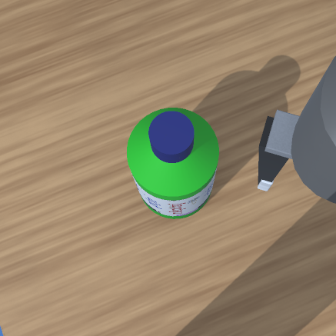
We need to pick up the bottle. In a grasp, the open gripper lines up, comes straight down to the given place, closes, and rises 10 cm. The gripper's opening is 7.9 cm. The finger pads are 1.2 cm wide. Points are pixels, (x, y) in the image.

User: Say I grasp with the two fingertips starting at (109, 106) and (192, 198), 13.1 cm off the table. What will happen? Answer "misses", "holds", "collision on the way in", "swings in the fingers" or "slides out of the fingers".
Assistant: slides out of the fingers
